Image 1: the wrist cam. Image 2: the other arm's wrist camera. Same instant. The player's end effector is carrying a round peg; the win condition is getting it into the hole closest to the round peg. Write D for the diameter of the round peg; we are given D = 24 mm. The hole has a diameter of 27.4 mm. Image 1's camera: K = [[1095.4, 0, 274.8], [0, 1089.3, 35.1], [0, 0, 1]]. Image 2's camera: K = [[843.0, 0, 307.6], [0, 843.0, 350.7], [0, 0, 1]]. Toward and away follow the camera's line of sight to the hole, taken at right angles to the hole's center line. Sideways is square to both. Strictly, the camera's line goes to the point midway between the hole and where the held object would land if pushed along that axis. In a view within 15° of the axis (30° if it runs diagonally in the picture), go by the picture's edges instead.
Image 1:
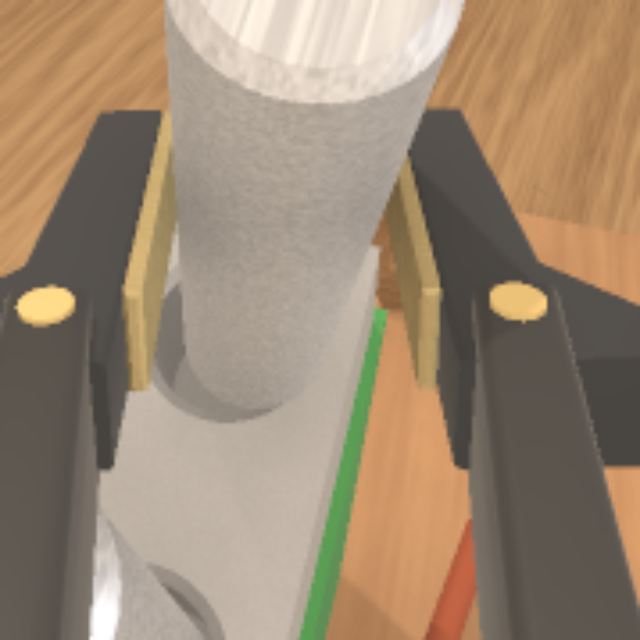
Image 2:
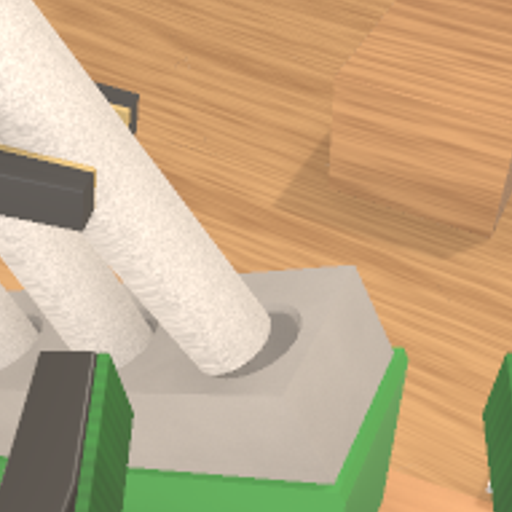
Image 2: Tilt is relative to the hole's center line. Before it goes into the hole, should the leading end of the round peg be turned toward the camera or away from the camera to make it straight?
toward
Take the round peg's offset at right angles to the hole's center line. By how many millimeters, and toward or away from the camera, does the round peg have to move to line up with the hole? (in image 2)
3 mm away from the camera.
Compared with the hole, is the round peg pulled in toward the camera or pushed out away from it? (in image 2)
Pulled in
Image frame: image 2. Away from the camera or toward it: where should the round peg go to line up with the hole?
Away from it
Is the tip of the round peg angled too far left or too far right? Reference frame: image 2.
Too far right
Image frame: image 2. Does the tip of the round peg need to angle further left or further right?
Further left
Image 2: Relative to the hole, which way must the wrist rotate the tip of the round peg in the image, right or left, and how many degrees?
Left, 6.8 degrees
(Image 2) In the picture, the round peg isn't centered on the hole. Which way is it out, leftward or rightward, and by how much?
Leftward, 4 mm
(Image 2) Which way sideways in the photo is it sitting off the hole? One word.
left
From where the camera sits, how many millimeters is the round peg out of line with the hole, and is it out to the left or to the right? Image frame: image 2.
4 mm, to the left
